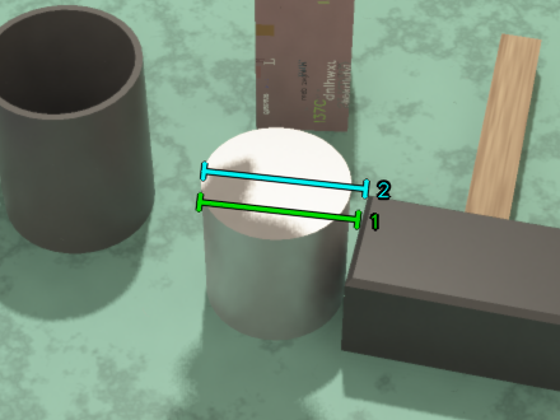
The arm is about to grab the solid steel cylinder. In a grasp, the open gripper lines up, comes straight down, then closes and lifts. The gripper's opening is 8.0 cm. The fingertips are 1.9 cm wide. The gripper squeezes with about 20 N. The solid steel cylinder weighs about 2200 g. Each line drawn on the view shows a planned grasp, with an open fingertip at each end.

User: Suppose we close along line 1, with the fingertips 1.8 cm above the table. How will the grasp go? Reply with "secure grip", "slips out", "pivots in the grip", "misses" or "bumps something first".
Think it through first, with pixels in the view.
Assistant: Open fingertips: (199, 202) and (357, 219)
Way in: clear.
The fingers overlap it by 5.8 cm from their tips.
They meet a corner or a slope.
That's too steep for friction to hold.
Answer: slips out
